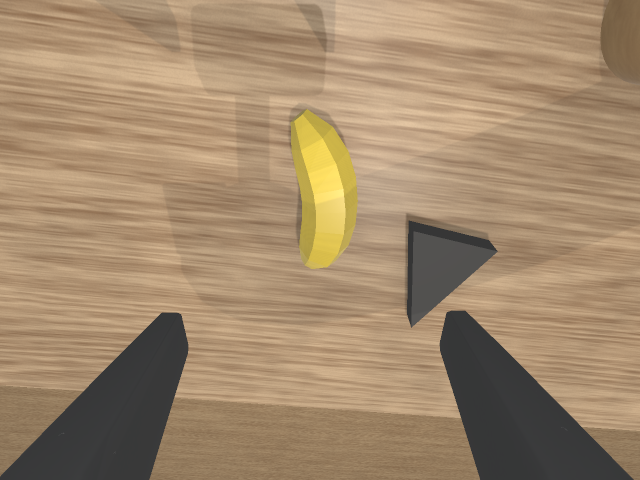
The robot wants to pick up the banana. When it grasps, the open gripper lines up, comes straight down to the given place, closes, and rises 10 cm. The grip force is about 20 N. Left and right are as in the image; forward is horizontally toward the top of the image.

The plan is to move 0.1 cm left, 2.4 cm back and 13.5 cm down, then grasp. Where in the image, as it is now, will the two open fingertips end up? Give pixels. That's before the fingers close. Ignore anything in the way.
(256, 199) and (367, 198)

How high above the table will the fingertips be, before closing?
0.5 cm

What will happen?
It's held firmly, and lifts cleanly.
